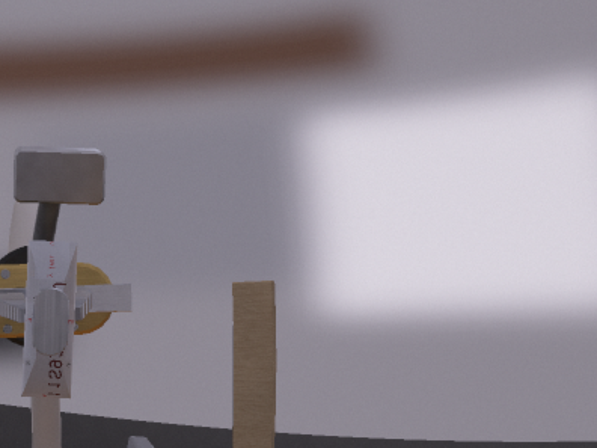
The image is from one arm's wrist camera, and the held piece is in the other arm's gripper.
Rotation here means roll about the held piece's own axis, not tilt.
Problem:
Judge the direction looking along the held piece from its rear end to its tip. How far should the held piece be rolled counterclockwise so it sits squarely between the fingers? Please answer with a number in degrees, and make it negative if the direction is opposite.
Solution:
-5
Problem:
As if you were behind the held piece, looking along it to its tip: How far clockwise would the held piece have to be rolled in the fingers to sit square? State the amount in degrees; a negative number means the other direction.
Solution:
+5
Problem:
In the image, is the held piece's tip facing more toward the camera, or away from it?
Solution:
Toward
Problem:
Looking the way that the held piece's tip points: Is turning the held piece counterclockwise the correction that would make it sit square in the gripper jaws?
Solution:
No
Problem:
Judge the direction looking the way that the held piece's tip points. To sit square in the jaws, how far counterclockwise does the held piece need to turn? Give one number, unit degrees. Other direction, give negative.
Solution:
-5
